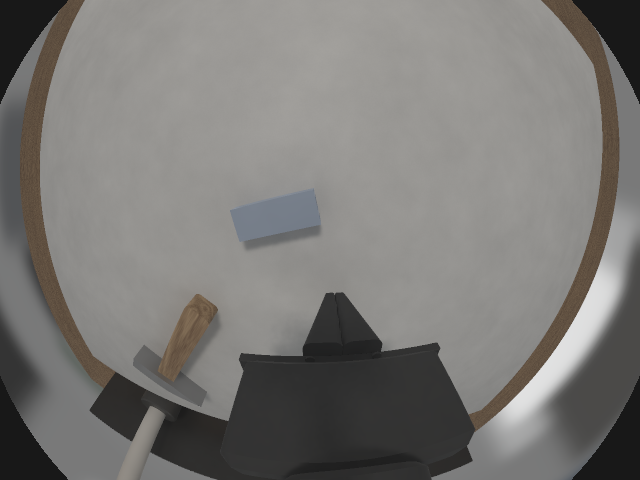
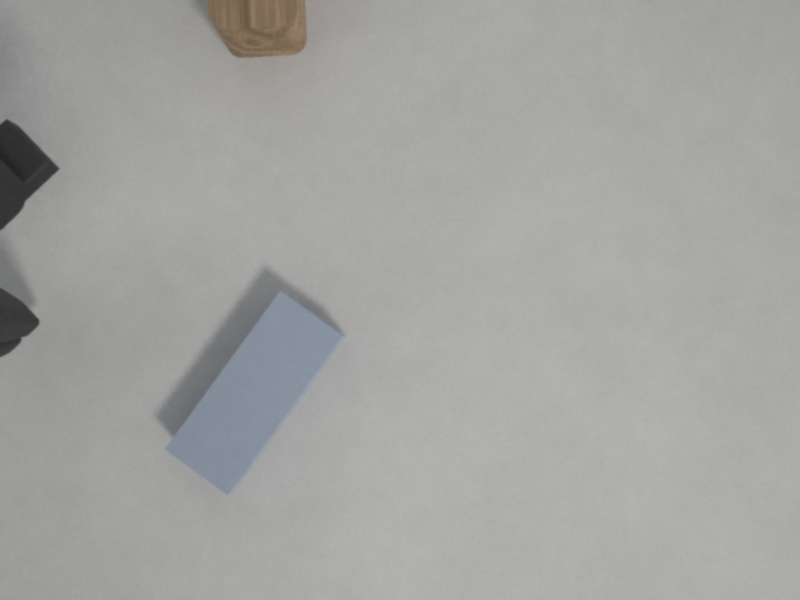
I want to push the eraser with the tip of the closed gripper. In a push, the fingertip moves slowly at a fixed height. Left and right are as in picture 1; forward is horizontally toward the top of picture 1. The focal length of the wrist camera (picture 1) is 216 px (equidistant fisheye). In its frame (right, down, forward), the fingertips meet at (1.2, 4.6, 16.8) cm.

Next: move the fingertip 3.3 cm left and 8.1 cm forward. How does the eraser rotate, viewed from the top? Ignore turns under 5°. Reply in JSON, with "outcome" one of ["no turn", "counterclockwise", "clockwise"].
{"outcome": "counterclockwise"}
